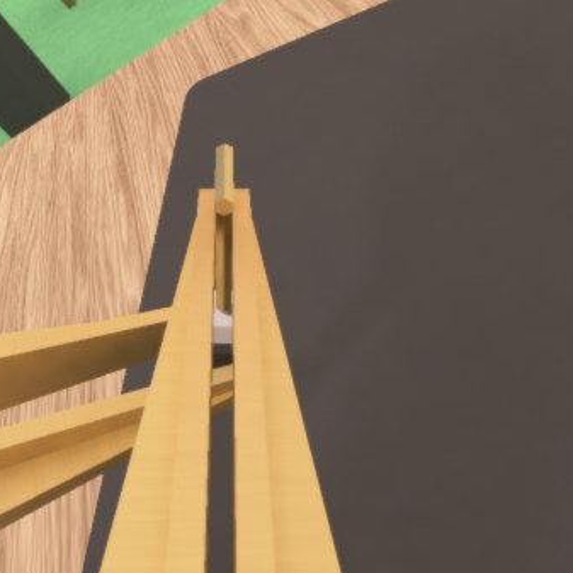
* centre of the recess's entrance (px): (228, 308)
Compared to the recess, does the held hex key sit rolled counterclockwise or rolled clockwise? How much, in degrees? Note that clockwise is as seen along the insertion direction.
Unclear from this view: somewhere between 26 degrees clockwise and 4 degrees counterclockwise. A closer look or another angle would help.
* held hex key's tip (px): (223, 305)
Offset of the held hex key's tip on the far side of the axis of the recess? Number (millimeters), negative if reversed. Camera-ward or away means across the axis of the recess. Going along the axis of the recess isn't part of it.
-7
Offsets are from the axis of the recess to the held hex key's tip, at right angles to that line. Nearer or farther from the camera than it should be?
nearer
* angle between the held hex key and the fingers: 90 degrees
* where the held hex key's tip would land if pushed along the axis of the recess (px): (222, 329)
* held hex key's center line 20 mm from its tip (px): (223, 246)
